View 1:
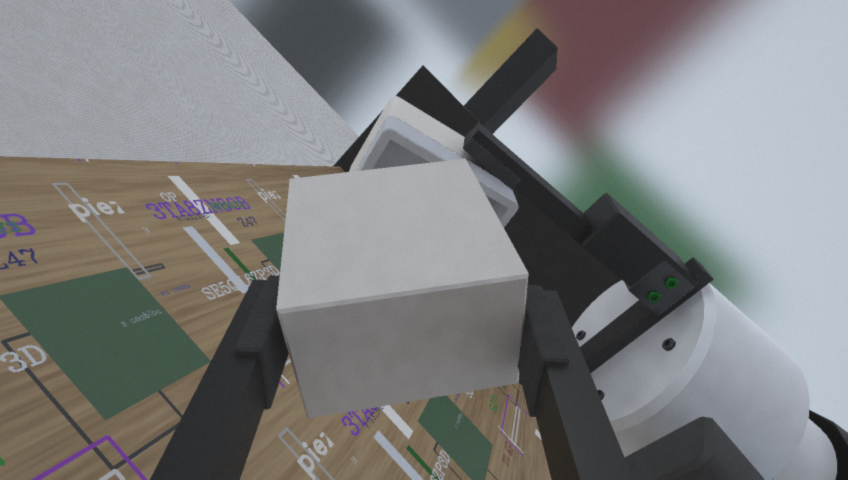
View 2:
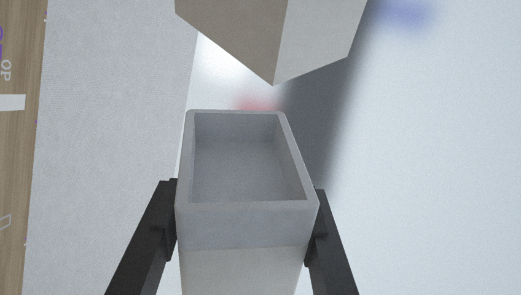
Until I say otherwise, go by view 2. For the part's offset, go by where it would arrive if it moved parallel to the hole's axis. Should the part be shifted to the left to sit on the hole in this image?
Yes
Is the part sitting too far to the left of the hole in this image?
No
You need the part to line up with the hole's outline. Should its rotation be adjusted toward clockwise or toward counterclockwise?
It should be adjusted toward clockwise.
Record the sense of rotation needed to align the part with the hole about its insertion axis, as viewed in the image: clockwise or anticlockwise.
clockwise
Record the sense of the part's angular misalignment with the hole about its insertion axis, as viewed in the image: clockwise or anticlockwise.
anticlockwise
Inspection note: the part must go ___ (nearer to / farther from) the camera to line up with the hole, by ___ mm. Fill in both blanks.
Nearer to, 17.5 mm
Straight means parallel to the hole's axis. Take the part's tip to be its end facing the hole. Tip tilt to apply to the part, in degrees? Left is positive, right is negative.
-2°
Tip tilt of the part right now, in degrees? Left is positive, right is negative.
+2°
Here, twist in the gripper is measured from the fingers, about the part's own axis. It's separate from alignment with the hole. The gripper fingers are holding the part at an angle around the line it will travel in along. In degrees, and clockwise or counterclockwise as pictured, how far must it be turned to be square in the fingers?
6 degrees, clockwise
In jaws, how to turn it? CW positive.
+6°
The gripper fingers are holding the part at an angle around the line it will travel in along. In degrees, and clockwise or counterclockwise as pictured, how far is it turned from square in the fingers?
6 degrees, counterclockwise
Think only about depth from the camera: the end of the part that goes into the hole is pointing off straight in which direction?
Away from the camera
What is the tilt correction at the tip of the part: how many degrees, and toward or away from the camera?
10° toward the camera
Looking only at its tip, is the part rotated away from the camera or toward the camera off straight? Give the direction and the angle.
Away from the camera, 10°
